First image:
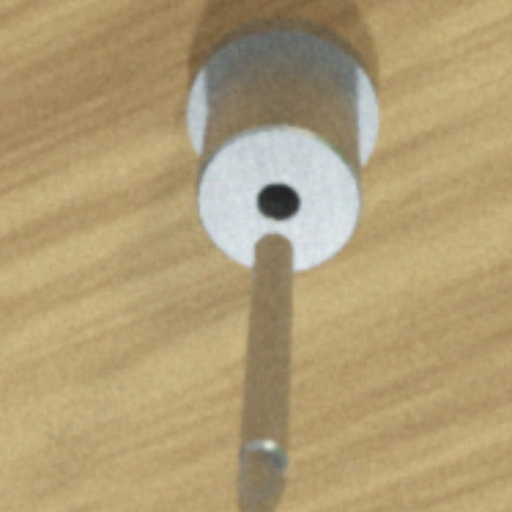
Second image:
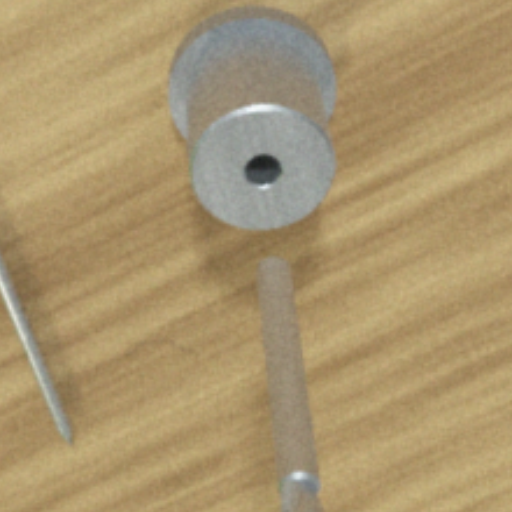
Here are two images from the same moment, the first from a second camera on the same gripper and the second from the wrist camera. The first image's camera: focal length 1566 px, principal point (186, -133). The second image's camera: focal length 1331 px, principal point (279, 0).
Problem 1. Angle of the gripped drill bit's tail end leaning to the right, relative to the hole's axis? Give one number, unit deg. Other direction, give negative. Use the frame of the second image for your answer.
-0.3

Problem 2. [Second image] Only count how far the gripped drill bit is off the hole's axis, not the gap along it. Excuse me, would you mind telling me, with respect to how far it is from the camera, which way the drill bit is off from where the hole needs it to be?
Too far from the camera

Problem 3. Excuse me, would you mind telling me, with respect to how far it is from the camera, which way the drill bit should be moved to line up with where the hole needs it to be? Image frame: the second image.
Nearer the camera

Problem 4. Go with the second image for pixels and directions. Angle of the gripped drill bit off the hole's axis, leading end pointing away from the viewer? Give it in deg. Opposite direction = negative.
-1.6

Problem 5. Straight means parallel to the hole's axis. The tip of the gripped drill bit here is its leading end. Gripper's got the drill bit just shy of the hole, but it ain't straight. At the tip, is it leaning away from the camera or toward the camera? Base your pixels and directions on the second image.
Toward

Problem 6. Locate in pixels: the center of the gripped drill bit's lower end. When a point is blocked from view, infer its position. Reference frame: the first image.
(274, 248)

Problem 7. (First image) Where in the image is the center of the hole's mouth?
(278, 202)

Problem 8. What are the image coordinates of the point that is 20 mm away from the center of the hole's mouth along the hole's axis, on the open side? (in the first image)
(271, 333)

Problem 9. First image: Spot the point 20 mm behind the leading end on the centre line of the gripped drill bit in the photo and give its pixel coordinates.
(266, 394)

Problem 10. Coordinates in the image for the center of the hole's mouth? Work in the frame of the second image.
(262, 171)

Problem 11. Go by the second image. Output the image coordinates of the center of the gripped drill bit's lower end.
(273, 268)

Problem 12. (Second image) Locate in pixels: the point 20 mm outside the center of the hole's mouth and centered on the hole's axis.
(278, 290)

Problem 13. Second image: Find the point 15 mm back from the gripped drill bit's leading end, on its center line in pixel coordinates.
(286, 377)

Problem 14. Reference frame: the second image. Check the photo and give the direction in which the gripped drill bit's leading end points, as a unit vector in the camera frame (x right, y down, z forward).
[-0.08, -0.46, 0.89]

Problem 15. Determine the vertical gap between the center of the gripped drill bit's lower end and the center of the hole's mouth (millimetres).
12.5

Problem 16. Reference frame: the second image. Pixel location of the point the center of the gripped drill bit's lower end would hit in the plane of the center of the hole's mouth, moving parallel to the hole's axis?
(263, 196)

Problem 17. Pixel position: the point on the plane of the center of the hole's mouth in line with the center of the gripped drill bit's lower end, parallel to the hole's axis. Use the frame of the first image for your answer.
(278, 172)

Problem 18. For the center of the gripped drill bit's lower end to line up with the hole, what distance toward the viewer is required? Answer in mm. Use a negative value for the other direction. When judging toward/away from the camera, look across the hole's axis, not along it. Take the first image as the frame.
-3.1
